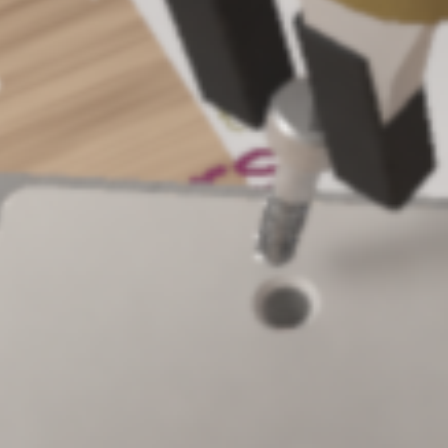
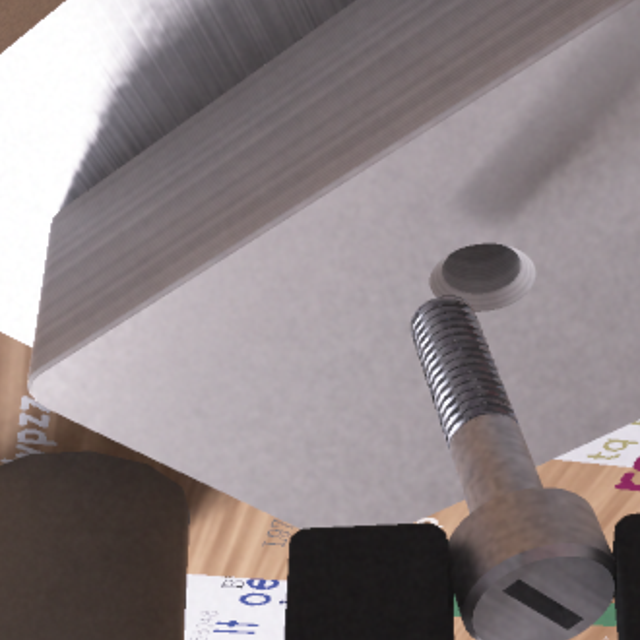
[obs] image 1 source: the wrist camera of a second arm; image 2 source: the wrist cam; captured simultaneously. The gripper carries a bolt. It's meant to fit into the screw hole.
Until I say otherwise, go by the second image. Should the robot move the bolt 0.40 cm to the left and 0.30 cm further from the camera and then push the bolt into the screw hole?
No. That move goes the wrong way. Swing the bolt's back end 10° to the left and 11° further from the camera, pivoting on its tip. Move the bolt 0.40 cm to the right and 0.30 cm further from the camera. Then push it straight in.
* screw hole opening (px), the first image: (285, 303)
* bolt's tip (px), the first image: (274, 250)
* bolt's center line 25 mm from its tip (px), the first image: (308, 139)
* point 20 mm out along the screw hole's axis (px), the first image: (274, 225)
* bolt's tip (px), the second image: (442, 320)
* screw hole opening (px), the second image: (482, 278)
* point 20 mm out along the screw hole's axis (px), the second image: (505, 466)
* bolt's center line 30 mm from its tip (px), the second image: (539, 592)
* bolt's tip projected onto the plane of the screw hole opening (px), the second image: (436, 262)
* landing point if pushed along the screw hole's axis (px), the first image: (278, 275)
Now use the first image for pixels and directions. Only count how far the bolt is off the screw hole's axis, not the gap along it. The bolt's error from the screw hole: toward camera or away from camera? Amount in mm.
Away from camera, 5.0 mm.
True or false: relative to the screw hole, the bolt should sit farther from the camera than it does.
False
